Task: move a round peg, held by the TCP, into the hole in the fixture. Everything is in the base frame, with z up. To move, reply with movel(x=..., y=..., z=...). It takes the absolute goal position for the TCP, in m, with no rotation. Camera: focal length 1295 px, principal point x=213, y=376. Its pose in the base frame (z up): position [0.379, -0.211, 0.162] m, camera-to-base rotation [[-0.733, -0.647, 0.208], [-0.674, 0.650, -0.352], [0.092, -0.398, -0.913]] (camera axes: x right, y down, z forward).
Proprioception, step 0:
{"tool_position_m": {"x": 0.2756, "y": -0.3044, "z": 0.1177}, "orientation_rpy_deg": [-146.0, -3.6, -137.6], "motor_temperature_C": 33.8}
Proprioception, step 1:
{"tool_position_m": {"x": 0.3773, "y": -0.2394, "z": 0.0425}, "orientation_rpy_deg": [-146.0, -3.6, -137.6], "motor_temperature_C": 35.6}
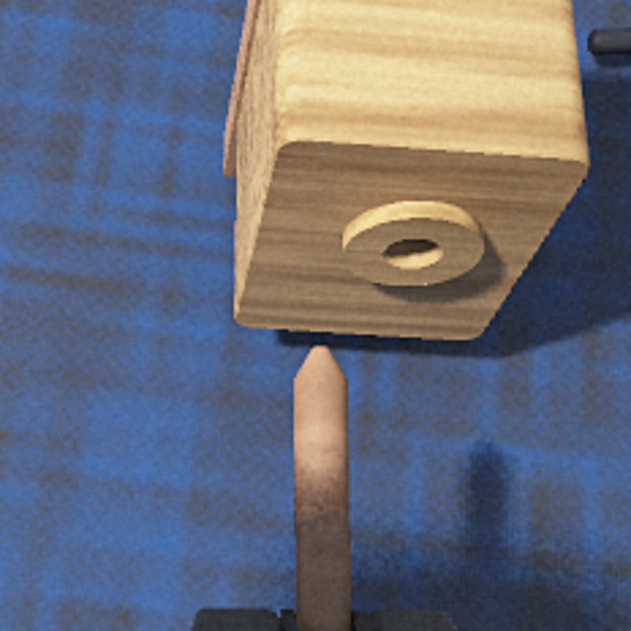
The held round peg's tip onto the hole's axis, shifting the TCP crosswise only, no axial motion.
movel(x=0.3672, y=-0.2482, z=0.0267)

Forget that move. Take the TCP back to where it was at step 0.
movel(x=0.2756, y=-0.3044, z=0.1177)

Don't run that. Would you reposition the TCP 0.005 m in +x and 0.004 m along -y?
movel(x=0.3823, y=-0.2434, z=0.0425)

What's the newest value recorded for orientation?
[-146.0, -3.6, -137.6]
